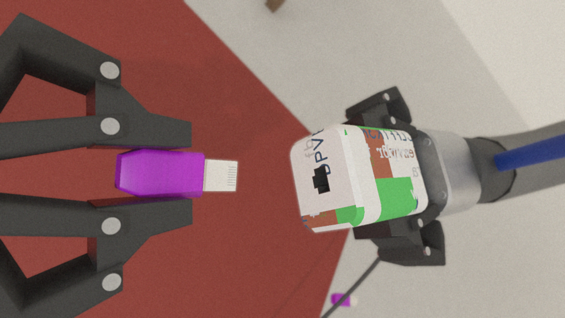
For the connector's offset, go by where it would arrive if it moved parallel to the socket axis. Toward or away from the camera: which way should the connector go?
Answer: Toward the camera
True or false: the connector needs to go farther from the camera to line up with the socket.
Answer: False
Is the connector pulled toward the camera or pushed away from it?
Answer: pushed
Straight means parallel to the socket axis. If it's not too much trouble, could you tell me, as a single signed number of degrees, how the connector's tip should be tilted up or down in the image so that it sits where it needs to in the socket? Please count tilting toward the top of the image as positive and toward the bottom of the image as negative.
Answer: +4°
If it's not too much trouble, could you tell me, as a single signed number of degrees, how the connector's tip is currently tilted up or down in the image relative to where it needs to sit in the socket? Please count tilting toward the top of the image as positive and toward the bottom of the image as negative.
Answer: -4°
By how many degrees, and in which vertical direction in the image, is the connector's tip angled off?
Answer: 4° down
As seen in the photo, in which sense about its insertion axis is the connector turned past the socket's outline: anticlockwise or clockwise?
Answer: clockwise
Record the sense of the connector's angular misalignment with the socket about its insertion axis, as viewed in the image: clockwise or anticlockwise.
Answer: clockwise
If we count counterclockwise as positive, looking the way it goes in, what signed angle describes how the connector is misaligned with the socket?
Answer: -18°
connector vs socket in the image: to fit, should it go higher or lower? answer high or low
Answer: low
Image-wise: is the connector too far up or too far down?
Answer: Too far up
